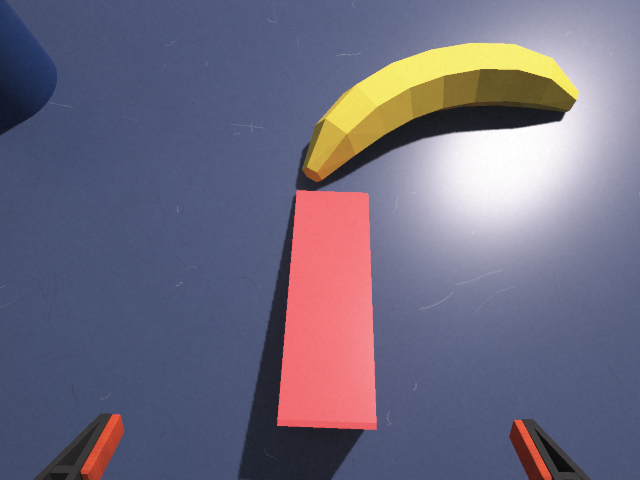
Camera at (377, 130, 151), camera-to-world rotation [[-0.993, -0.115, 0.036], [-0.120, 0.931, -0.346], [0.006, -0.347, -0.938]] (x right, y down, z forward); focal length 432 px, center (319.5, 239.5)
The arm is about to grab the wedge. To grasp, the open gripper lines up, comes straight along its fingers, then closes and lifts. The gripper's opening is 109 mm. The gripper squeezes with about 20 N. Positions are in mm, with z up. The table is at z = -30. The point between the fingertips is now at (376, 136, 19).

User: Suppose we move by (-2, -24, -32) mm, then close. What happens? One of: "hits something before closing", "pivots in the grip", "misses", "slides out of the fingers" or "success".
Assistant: success
